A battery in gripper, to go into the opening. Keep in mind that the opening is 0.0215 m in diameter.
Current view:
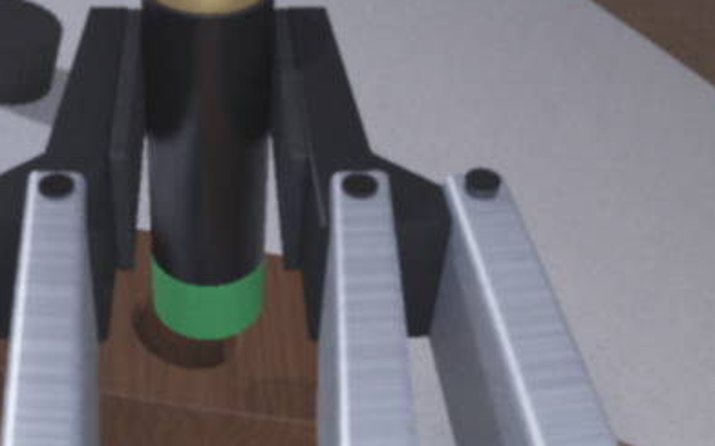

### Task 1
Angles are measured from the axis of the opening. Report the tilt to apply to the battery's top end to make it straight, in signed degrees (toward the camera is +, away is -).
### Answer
-7°

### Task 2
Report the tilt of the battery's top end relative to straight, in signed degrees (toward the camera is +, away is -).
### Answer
+7°

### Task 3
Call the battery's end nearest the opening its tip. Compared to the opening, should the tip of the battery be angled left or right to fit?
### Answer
Left.

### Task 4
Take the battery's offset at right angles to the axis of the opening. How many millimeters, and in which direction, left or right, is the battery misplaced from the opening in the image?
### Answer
2.0 mm, right

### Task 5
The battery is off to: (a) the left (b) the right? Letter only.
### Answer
b

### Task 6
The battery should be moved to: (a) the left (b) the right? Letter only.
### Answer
a

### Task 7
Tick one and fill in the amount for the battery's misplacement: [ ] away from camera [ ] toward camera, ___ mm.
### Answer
Toward camera, 6.5 mm

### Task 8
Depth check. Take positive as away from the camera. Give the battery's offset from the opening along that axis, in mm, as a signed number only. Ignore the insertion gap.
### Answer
-6.5
